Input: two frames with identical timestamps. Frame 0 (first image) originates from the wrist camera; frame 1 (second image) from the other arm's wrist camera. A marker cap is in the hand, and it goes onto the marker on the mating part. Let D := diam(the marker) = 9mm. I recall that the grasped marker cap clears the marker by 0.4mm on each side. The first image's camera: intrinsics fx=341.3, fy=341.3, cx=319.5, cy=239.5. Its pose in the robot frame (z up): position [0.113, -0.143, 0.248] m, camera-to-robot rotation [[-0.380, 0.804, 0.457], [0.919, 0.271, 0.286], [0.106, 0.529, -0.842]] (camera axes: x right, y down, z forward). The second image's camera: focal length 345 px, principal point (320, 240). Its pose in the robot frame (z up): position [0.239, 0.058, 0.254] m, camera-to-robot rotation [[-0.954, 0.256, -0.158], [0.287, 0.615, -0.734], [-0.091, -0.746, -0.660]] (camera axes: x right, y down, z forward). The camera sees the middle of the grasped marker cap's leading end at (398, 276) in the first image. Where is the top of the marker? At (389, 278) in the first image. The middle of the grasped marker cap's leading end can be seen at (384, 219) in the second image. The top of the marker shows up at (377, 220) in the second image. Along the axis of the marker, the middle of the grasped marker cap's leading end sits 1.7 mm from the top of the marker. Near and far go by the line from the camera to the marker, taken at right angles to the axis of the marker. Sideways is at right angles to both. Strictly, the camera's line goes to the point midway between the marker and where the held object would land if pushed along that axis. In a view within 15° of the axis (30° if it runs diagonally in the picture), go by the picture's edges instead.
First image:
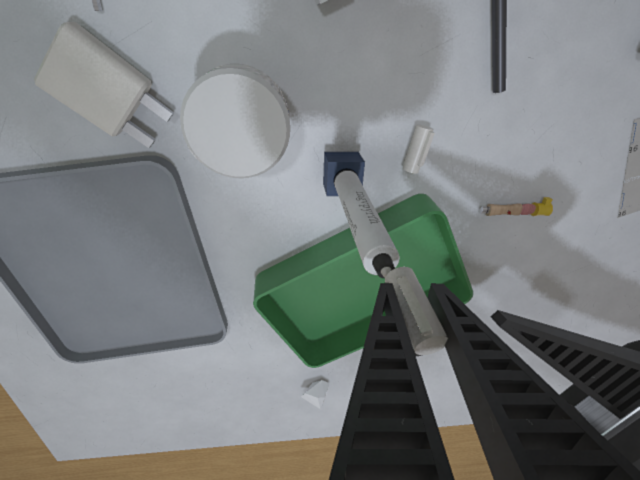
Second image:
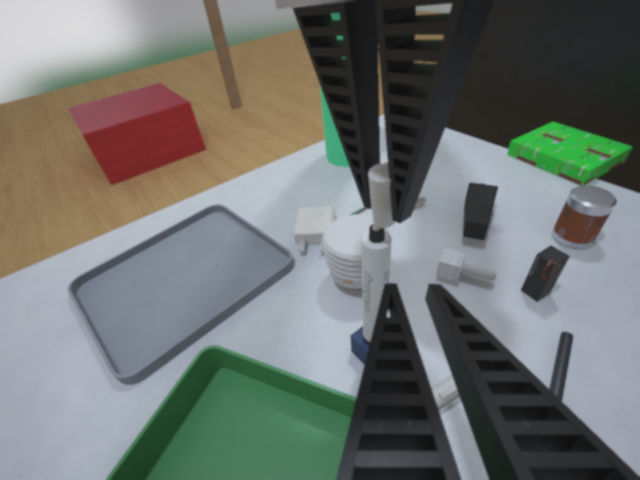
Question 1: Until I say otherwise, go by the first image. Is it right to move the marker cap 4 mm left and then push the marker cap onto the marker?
No. Swing the marker cap's back end 12° to the near side, pivoting on its leading end. Then make that move, and guide it straight on.
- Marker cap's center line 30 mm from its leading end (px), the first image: (429, 341)
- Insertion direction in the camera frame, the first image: [-0.11, -0.53, 0.84]
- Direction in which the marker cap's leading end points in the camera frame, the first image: [-0.19, -0.67, 0.72]
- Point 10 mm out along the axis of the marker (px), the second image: (377, 205)
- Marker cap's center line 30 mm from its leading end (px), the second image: (382, 175)
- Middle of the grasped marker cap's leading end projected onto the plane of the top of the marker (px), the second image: (384, 221)
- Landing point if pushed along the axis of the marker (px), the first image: (397, 273)

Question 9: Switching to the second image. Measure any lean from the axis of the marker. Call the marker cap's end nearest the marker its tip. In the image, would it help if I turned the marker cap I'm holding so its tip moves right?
No
